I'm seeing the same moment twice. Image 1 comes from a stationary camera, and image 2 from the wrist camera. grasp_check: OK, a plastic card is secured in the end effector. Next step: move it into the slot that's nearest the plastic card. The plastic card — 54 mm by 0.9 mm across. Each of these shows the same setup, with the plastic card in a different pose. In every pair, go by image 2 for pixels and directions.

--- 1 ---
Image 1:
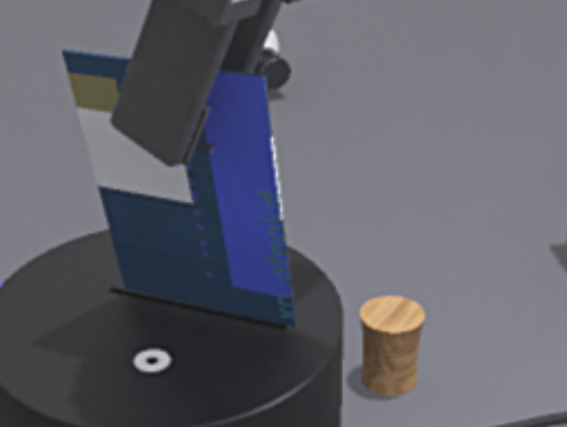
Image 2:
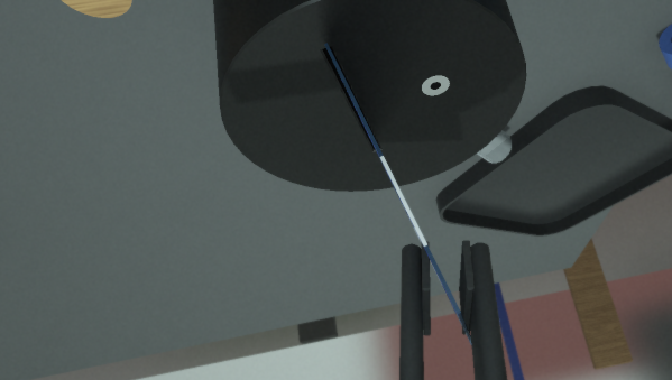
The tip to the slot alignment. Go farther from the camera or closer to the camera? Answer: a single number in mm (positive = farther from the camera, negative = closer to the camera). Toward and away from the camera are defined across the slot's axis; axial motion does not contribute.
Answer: +5
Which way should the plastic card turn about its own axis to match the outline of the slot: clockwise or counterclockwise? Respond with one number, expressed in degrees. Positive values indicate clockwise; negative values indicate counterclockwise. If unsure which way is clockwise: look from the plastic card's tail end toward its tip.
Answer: -1
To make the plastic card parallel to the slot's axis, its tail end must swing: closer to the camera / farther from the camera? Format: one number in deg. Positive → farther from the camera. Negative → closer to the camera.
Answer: +3
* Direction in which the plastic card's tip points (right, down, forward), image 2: [-0.41, -0.84, 0.35]

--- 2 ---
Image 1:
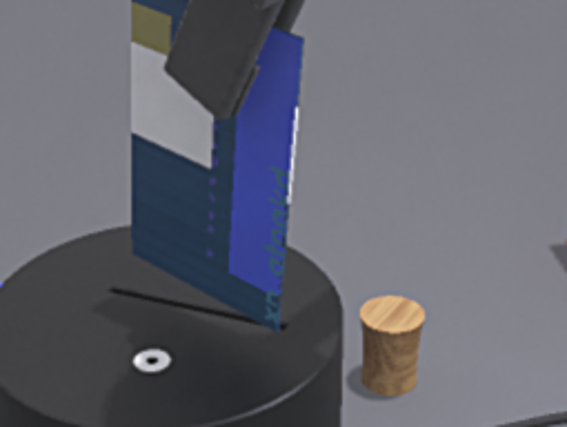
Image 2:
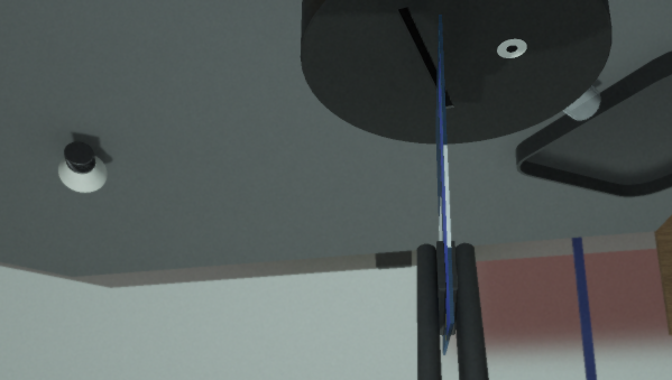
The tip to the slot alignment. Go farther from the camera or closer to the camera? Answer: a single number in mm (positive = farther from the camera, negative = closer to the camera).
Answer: +5
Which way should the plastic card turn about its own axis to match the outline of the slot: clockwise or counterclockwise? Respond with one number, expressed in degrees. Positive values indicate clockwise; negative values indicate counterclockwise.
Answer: -17
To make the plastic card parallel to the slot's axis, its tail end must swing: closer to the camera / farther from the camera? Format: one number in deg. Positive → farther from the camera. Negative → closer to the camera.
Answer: +5
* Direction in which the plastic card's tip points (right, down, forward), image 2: [-0.02, -0.95, 0.31]

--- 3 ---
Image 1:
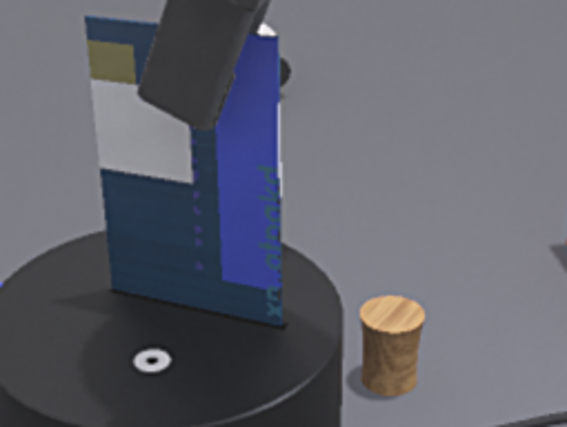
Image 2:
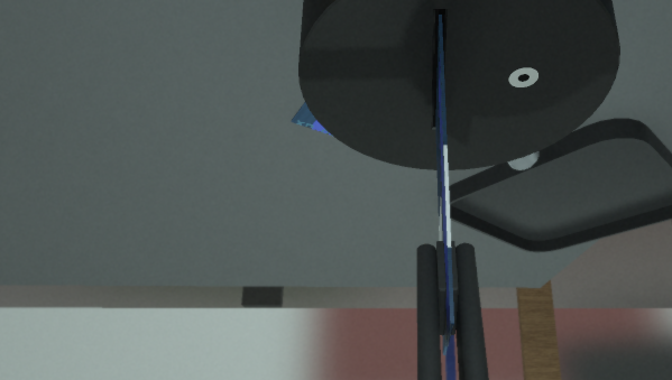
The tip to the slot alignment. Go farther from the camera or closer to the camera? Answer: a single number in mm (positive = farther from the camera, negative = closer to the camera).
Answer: 0
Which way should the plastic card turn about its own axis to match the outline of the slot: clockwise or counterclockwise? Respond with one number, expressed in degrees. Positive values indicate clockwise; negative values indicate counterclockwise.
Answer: 0
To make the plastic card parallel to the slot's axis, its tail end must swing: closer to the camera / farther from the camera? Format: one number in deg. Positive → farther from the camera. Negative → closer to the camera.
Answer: 0
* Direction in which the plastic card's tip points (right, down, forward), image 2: [-0.02, -0.95, 0.31]

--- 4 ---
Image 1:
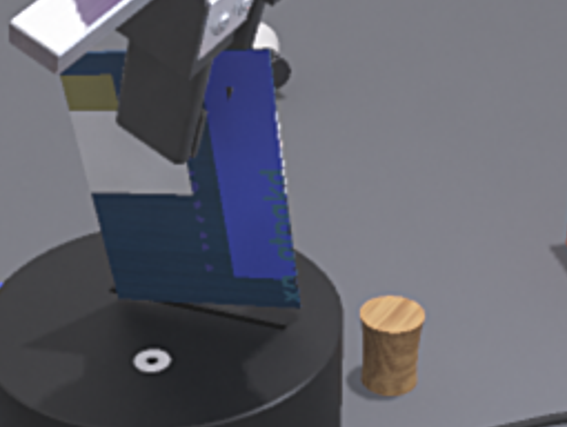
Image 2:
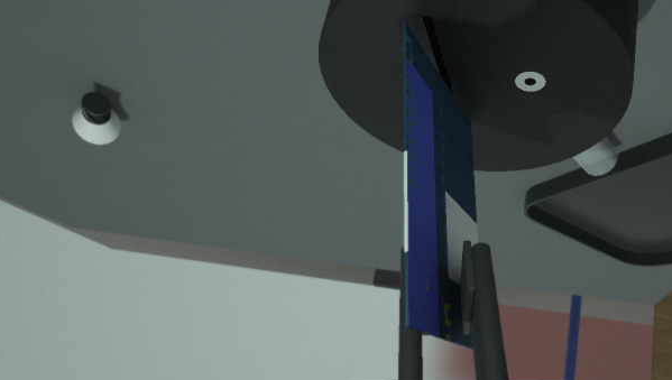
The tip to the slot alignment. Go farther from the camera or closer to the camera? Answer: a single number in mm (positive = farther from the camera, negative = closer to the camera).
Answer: +4
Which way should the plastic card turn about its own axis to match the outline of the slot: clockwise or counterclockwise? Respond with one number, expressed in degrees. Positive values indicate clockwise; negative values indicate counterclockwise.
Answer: +11
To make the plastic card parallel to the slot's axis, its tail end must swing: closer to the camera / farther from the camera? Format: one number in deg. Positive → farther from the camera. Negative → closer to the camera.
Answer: +3
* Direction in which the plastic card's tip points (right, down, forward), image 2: [-0.02, -0.95, 0.31]
